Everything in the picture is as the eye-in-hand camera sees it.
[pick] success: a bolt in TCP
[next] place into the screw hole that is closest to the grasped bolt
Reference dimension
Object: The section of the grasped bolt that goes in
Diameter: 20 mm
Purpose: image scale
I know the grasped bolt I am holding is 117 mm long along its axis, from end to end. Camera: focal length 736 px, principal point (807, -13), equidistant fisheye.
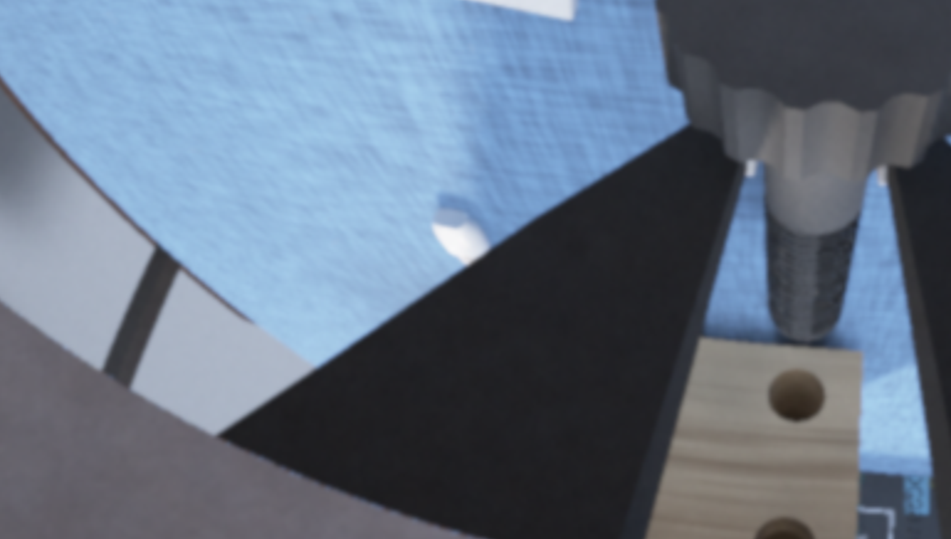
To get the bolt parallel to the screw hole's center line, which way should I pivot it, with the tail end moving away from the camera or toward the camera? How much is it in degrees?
0°

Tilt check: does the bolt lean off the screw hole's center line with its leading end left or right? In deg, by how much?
0°
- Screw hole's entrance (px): (796, 395)
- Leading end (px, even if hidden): (805, 307)
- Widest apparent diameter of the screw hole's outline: 58 px
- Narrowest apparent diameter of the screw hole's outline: 53 px
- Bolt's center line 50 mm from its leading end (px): (812, 216)
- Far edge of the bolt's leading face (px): (808, 276)
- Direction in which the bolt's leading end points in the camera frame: [-0.03, 0.73, 0.68]
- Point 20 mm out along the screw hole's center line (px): (798, 380)
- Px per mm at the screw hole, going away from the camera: 2.5
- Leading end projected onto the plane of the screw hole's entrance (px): (796, 394)
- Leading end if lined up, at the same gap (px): (805, 309)
